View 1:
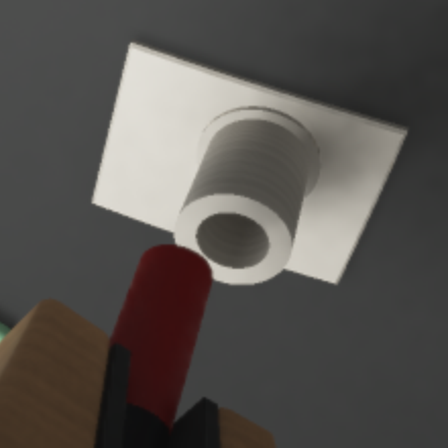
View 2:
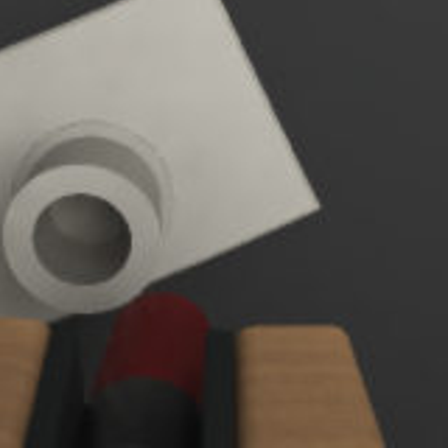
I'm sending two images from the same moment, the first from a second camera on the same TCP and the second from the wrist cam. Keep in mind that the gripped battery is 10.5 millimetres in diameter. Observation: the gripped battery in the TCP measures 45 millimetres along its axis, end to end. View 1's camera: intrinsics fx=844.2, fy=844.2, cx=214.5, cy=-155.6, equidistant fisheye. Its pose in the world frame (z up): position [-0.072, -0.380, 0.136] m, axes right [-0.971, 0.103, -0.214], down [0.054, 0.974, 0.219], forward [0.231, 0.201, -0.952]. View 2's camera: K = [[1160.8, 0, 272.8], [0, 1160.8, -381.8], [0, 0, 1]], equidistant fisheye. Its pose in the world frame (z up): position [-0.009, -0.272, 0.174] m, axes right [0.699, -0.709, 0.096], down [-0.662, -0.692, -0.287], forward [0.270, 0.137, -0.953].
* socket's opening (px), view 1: (232, 241)
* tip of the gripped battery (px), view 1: (176, 269)
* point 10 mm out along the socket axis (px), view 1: (219, 280)
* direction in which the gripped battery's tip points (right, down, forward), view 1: [0.18, -0.27, 0.95]
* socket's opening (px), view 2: (82, 240)
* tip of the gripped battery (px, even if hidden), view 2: (162, 335)
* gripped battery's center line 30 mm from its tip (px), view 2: (142, 438)
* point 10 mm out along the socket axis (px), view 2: (76, 260)
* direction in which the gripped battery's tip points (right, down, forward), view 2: [-0.03, 0.30, 0.95]
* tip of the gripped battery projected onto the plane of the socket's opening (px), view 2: (161, 285)
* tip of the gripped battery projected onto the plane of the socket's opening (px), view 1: (209, 187)

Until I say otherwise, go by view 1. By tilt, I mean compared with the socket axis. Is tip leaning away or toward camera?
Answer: toward

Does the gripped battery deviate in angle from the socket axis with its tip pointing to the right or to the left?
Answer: left

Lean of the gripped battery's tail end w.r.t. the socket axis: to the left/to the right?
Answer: right

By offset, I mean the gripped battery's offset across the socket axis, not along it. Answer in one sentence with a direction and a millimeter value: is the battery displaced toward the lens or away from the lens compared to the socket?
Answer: It is displaced 9.4 mm toward the lens.

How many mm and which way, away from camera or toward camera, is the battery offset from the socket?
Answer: 9.4 mm toward the camera.

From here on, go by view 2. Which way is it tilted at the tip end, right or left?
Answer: right

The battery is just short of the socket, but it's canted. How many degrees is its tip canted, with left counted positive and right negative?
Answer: -4°

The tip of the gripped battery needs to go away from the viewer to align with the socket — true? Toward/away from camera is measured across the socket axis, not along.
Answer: no

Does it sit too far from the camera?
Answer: Yes.
